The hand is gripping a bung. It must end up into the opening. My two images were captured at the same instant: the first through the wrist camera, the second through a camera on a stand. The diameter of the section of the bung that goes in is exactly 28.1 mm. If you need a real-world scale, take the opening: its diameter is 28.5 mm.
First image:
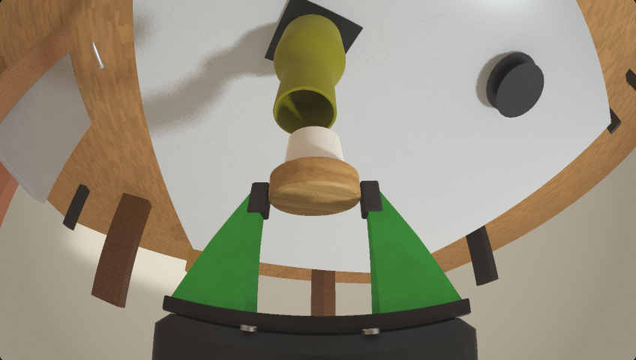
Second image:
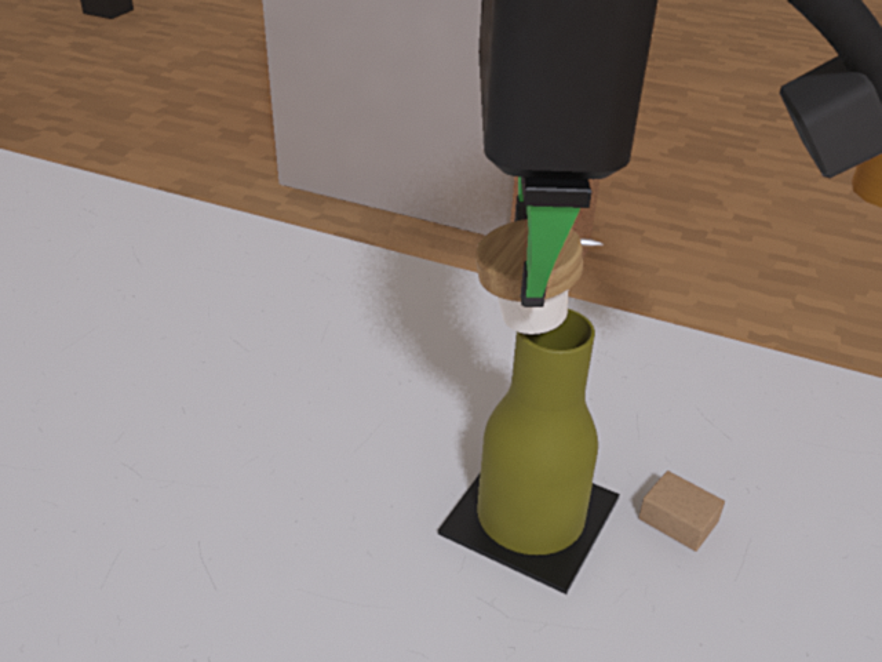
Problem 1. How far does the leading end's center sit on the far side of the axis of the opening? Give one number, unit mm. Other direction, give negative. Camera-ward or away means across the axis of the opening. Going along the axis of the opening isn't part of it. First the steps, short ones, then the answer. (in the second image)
The second image: leading end at (534, 313), opening at (556, 328)
The first image: leading end at (313, 142), opening at (304, 114)
Let g be the gap along the axis, d the offset away from the second image's camera, and s the offset to the right in the second image
s ≈ -9.1 mm
In the second image it looks 4.7 mm out along the axis: 0.81 g + 0.59 d + 0.01 s = 4.7
In the first image it looks 5.4 mm across the axis (right is positive): -1.0 d + 0.01 s = 5.4
Solving: g = 9.9 mm, d = -5.5 mm
So: -5.5

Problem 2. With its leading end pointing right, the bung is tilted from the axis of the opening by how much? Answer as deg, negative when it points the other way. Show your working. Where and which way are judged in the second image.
Leading end at (534, 313)
10 mm back along its center line: (532, 292)
If it were straight, that would be at (537, 291)
The difference has a component of 4.4 px left
At about 2.63 px/mm, that's 4.4 / 2.63 = 1.7 mm
Its tail end leans asin(1.7 / 10) = 10° that way, so its leading end points right
So: 10

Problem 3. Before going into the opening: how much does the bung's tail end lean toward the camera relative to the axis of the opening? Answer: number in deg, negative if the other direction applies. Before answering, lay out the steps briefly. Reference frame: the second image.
If it were straight, the bung would be seen about 54° from end-on
It's seen about 52° from end-on
Its tail end leans 54 - 52 = 2° toward the camera, so its leading end points away from the camera
So: 2

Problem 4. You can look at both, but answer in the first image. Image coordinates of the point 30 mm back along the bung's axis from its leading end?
(314, 200)

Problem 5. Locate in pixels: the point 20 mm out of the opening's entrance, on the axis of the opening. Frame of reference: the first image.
(302, 142)

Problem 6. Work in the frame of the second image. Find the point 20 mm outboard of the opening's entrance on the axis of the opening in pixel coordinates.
(561, 286)

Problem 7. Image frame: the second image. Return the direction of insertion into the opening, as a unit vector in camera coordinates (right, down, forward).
[-0.03, 0.80, 0.60]

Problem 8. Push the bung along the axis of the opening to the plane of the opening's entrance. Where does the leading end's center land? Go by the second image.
(532, 333)

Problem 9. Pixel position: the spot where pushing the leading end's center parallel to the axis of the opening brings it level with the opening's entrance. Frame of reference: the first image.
(314, 129)
